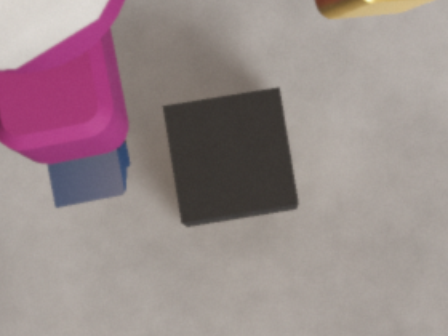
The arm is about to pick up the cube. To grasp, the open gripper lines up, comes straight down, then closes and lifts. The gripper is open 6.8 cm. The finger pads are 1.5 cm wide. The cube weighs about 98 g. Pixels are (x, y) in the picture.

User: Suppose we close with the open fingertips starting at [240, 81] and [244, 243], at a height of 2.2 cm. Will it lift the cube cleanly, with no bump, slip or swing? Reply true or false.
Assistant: true
